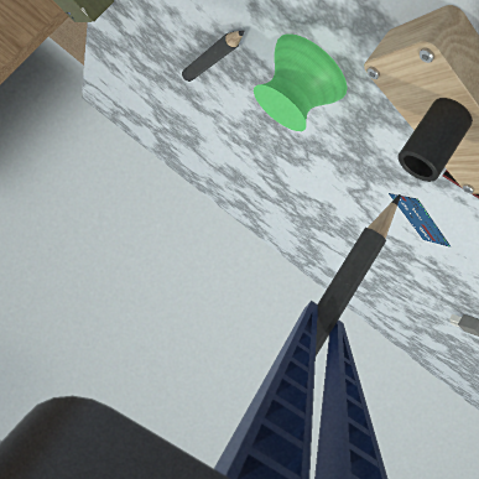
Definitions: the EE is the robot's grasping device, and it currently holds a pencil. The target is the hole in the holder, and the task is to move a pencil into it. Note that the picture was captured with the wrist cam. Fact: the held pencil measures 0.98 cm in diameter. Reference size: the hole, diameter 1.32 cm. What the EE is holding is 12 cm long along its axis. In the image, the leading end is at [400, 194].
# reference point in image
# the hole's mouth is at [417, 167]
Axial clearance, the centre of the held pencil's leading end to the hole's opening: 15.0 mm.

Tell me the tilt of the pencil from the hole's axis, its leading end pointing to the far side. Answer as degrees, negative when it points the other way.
-6
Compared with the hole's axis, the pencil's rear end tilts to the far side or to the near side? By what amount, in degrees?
far side, 6°
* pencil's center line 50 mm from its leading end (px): [332, 304]
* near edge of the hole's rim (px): [421, 160]
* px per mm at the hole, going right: 2.5
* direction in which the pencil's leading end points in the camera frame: [0.52, -0.84, 0.16]
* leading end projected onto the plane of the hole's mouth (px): [419, 165]
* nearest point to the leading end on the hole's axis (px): [398, 196]
